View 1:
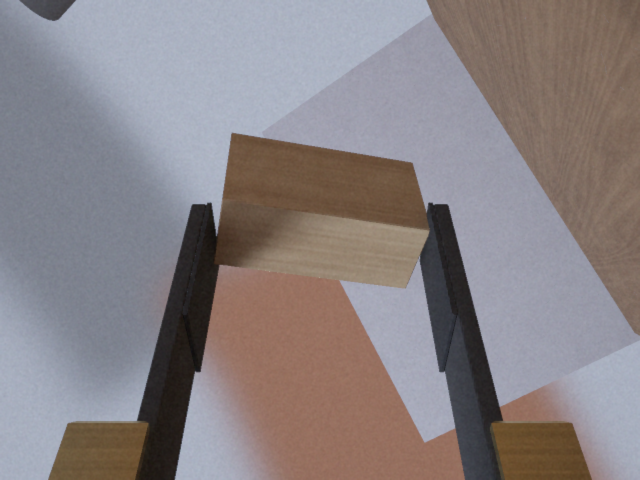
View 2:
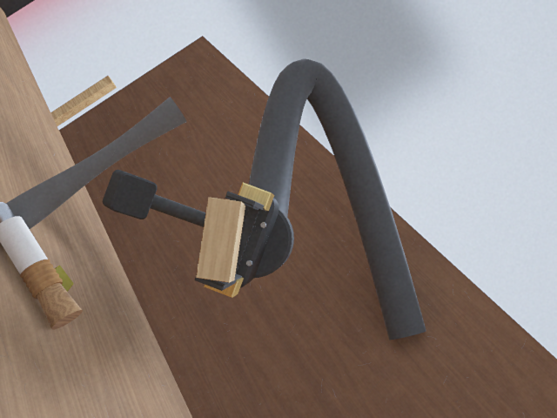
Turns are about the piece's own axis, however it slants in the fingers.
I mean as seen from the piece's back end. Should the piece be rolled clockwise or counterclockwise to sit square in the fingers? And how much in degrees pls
counterclockwise, 12.2 degrees
